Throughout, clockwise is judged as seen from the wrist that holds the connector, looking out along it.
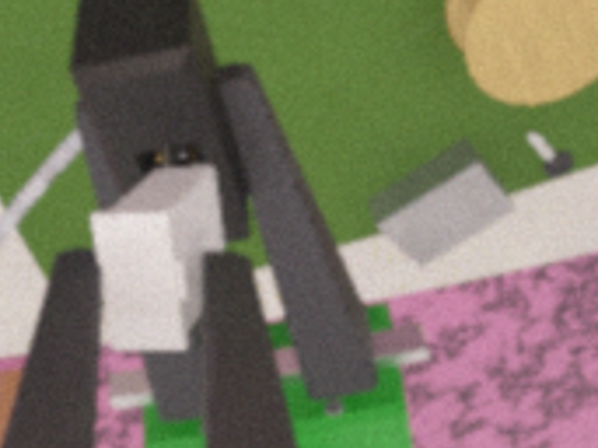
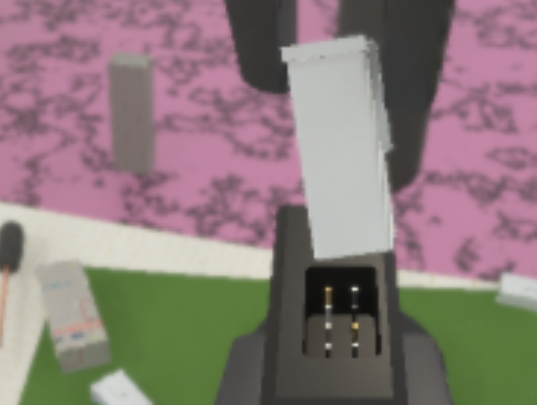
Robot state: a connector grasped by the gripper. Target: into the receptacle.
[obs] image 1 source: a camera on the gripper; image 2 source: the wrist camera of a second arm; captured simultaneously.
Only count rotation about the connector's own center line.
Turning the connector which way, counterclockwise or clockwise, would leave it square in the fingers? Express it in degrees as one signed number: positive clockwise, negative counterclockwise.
9
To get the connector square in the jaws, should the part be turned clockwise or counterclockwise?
clockwise
